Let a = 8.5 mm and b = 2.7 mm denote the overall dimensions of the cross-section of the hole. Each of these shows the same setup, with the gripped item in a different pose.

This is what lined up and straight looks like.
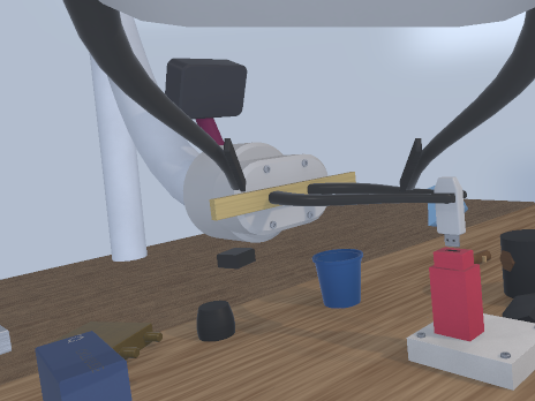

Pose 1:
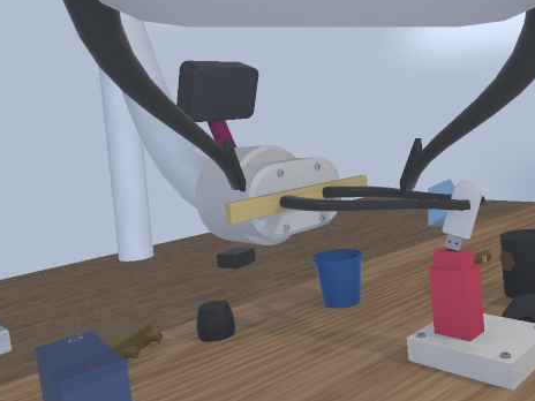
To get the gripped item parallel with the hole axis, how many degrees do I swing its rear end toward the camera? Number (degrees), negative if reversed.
11
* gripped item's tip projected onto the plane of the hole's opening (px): [452, 251]

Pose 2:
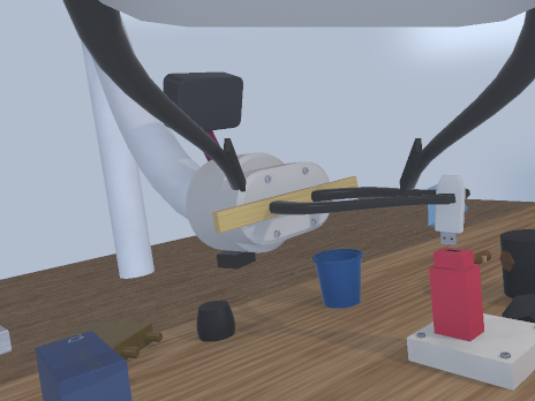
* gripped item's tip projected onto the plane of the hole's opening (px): [448, 250]

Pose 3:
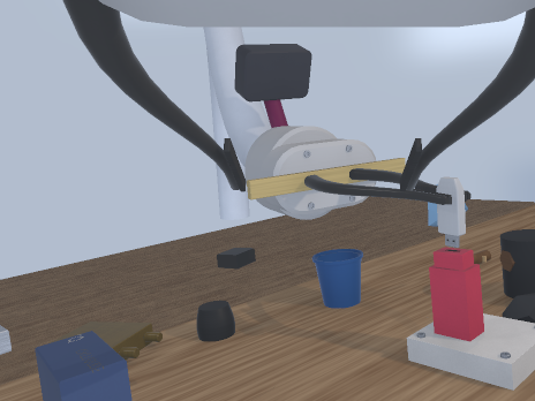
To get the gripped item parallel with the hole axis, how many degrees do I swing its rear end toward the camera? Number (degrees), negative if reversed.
-2
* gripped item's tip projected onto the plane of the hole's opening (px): [452, 250]

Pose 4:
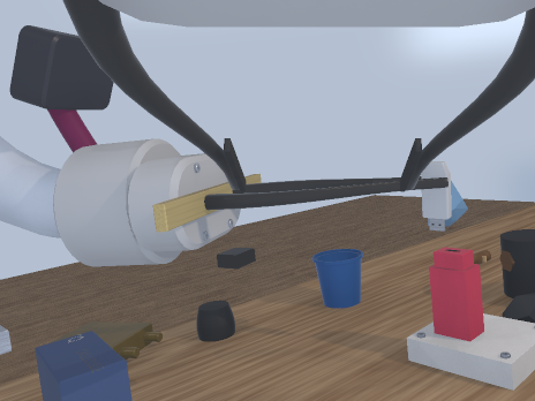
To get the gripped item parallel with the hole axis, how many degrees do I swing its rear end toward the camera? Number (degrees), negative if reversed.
-5
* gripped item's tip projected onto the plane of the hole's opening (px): [439, 251]

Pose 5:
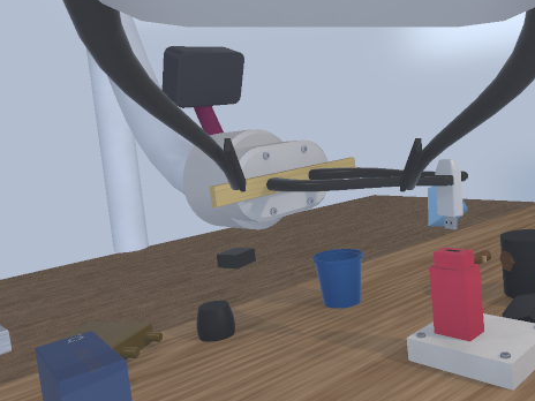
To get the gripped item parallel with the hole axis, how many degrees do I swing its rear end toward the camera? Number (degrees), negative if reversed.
2
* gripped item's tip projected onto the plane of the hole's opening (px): [452, 250]

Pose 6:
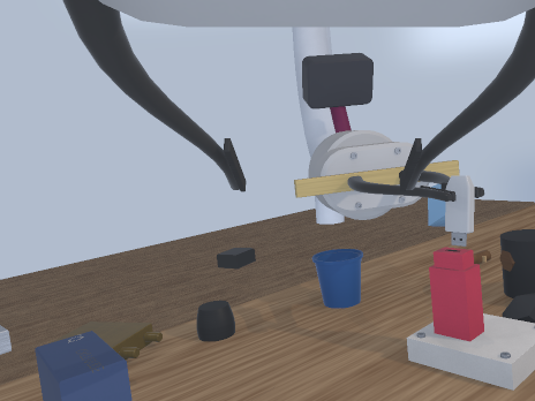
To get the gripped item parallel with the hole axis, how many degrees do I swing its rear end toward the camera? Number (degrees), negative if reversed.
8
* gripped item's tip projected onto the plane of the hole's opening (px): [459, 251]

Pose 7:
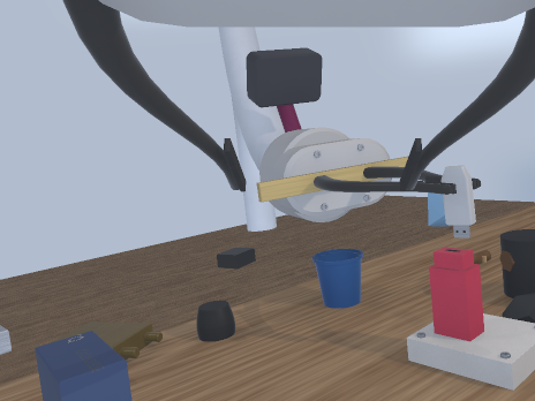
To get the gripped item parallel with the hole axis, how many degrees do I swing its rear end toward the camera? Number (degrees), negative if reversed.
-1
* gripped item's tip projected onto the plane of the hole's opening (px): [463, 254]
